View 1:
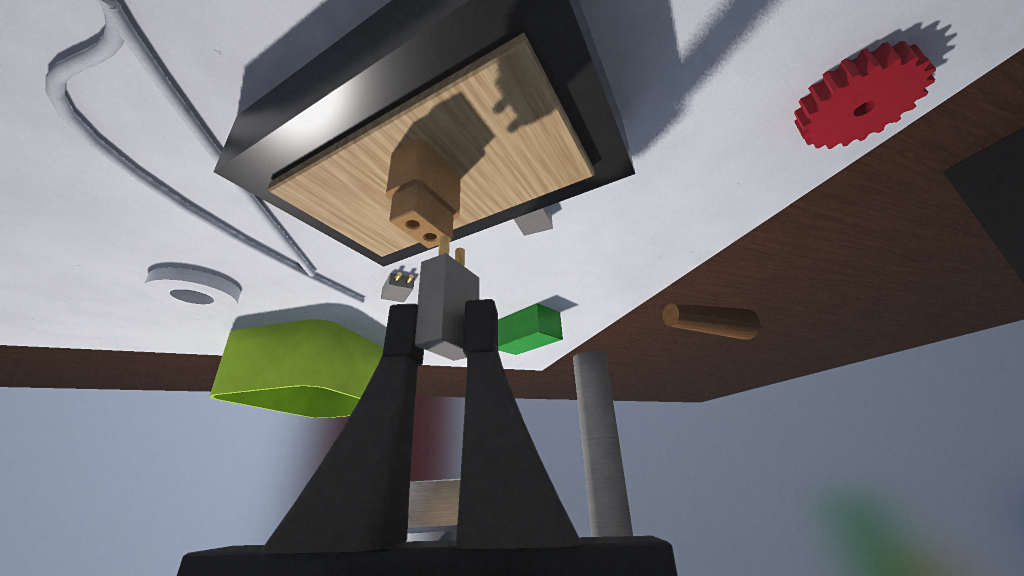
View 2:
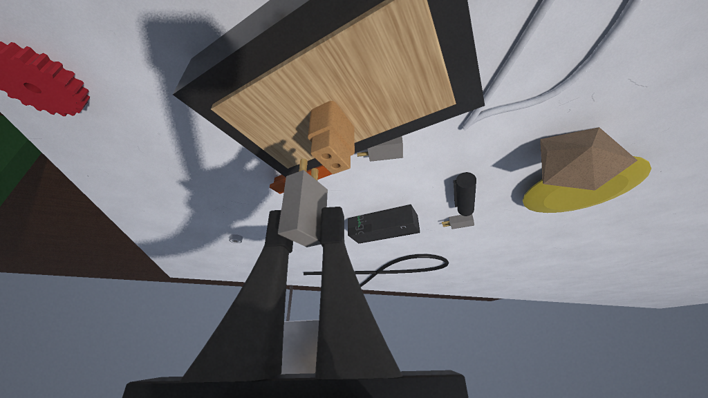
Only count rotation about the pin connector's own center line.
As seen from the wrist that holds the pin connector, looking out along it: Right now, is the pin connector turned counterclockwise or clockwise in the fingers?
counterclockwise
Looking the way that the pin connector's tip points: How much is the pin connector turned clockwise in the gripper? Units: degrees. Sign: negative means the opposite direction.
-24
